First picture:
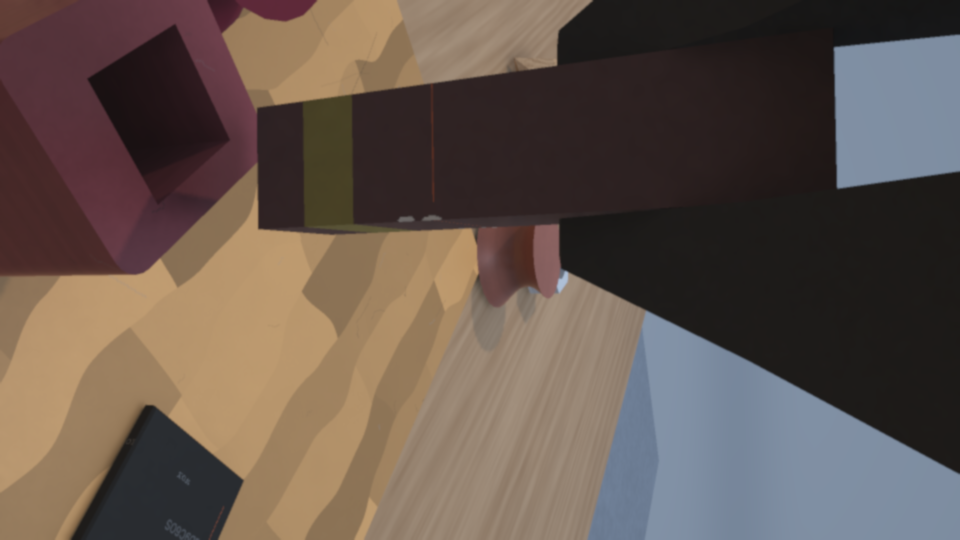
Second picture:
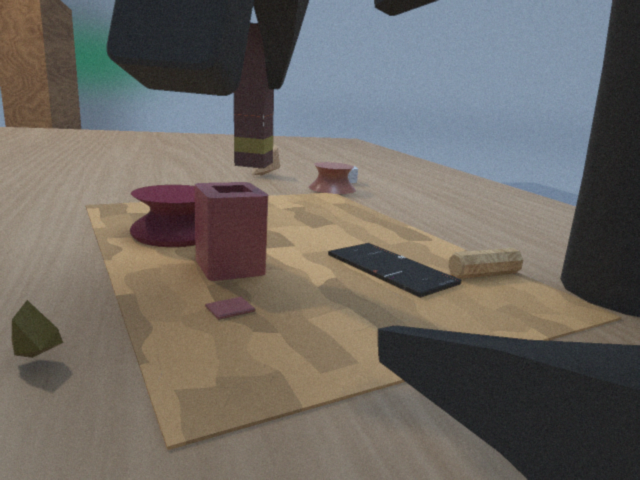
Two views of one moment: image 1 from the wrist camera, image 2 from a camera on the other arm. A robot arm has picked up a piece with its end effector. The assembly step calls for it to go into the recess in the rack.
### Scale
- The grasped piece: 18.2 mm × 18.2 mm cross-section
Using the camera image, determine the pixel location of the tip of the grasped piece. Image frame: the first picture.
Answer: (296, 175)

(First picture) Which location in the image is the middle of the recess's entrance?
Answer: (166, 112)

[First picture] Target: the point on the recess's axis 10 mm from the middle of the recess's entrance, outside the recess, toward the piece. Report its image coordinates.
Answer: (219, 106)

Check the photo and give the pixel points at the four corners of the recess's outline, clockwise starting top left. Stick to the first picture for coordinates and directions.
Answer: (87, 78), (175, 23), (230, 140), (157, 205)

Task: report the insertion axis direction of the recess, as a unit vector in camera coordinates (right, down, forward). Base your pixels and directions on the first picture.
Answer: [-0.92, 0.01, 0.38]

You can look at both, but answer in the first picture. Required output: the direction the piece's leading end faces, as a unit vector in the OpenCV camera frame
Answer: [-0.90, 0.02, 0.43]

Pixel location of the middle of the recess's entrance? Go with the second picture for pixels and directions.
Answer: (231, 188)

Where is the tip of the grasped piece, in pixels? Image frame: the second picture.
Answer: (254, 164)

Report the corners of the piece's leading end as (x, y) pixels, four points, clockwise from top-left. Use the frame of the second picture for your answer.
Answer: (234, 165), (245, 160), (272, 163), (263, 168)

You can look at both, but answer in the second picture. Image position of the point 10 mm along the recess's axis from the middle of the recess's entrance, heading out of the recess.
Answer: (232, 172)

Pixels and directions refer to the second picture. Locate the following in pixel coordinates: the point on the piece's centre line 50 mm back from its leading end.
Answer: (254, 77)

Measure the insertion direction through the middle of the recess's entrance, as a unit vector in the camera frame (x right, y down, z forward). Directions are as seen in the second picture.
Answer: [-0.07, 0.95, 0.31]

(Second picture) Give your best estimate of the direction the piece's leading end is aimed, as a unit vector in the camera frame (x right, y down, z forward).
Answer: [-0.05, 0.93, 0.35]

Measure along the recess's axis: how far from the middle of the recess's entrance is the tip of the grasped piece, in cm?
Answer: 1.34 cm

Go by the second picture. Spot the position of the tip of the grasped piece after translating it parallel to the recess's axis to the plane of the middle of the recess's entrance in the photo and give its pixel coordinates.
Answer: (253, 186)

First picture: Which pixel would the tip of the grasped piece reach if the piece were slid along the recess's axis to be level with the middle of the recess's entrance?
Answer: (229, 180)

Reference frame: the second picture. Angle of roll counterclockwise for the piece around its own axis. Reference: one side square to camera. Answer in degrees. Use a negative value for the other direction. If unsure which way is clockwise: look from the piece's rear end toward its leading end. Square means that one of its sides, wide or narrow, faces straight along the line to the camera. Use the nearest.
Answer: -19

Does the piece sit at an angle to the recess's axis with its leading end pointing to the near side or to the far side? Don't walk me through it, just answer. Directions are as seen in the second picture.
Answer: Far side

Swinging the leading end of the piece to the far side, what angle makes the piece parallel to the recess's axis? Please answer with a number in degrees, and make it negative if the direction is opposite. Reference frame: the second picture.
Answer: -3

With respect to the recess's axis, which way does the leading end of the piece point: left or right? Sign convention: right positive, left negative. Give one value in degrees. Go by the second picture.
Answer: 1

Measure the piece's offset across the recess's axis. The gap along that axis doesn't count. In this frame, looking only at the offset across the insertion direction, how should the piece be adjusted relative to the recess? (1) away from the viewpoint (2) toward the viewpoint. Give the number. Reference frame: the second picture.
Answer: 2

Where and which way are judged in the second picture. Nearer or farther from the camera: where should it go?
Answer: nearer

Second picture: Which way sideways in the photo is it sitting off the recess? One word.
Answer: right

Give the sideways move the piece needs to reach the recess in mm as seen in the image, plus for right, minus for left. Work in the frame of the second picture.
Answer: -12.8 mm
